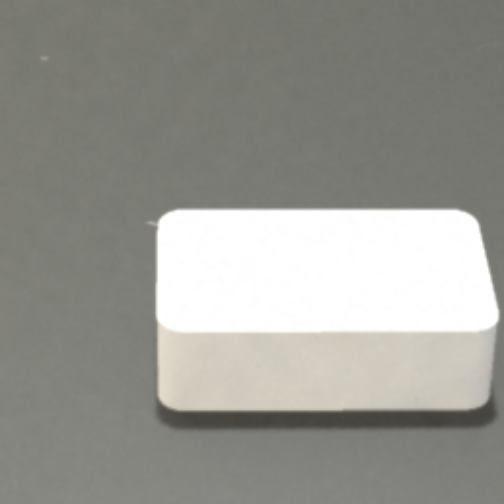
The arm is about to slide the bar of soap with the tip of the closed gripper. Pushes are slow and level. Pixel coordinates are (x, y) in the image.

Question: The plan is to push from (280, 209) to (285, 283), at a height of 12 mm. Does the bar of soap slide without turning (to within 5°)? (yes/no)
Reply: no
